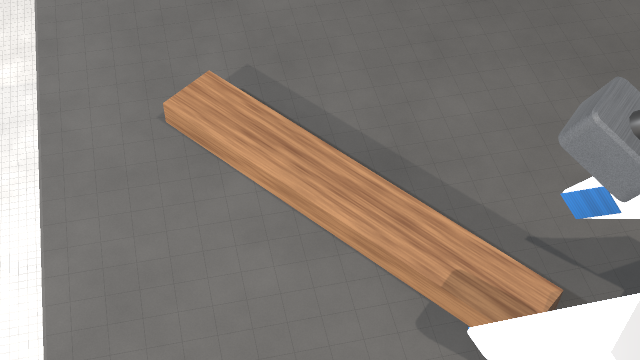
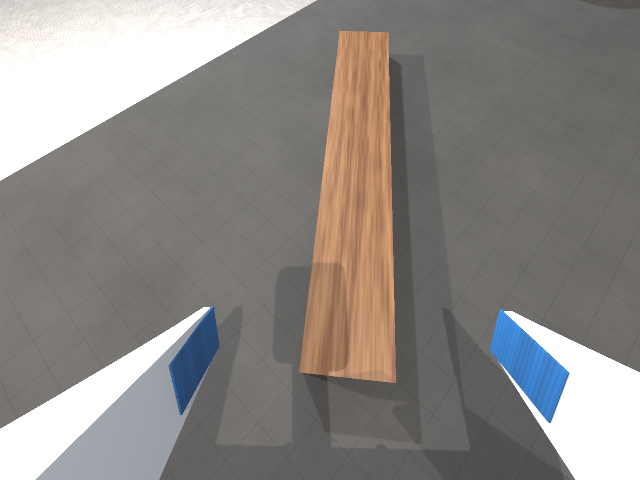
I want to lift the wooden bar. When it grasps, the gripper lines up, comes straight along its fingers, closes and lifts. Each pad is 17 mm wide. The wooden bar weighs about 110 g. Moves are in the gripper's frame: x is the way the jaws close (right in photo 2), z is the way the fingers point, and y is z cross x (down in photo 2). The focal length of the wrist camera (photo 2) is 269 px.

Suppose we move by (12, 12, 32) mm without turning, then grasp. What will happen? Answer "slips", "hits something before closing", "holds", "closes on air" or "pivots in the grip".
holds
